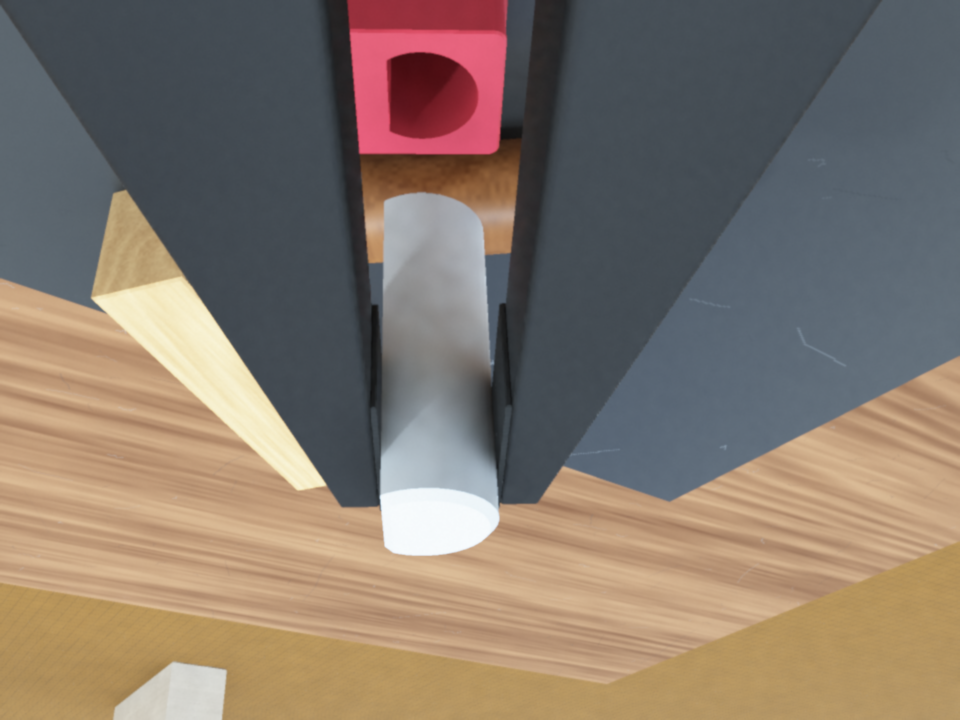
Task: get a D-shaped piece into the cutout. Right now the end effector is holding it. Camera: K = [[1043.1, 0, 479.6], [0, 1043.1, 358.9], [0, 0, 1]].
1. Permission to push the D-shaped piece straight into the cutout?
Yes. It's lined up and straight, so push it straight in.
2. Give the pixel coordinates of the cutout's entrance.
(421, 97)
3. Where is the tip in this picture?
(421, 229)
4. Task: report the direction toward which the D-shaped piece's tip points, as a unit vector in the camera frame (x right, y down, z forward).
[-0.04, -0.84, 0.55]
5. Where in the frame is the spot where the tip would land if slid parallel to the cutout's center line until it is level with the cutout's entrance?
(421, 97)
